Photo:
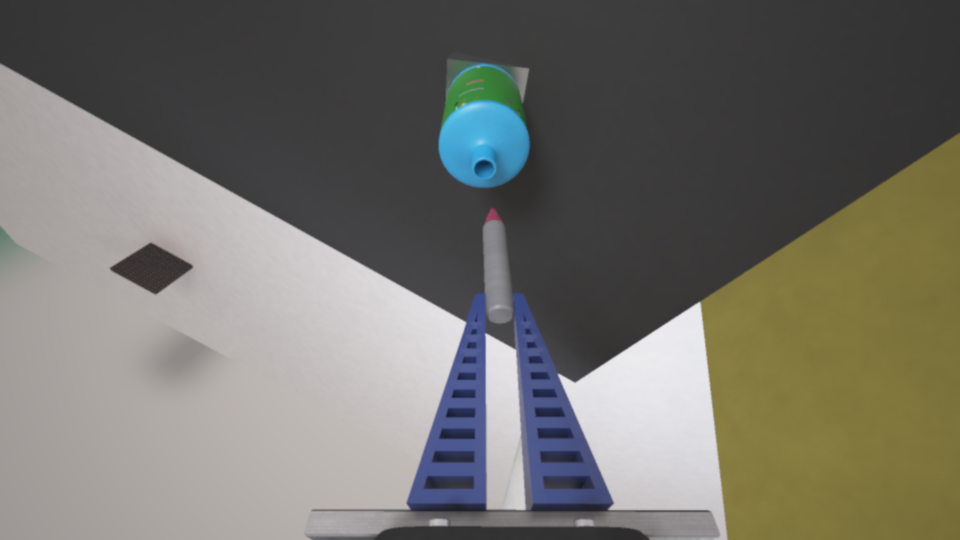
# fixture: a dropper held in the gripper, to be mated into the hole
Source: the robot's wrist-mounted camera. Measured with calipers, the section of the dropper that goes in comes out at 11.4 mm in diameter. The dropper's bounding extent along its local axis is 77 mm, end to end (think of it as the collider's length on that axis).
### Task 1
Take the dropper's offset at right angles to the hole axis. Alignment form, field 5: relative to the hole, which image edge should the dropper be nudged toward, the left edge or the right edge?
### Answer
Left edge

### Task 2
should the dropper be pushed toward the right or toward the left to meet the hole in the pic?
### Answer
toward the left

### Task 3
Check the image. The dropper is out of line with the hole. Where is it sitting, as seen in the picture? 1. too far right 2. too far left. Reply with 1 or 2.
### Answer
1

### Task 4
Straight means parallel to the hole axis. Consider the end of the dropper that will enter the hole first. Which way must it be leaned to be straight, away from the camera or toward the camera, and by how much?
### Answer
Toward the camera, 2°

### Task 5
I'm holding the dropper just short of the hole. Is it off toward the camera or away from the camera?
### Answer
It's off away from the camera.

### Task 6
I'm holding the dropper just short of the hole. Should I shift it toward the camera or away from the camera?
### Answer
I should shift it toward the camera.

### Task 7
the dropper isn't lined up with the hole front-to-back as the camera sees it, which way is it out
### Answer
back, away from the camera
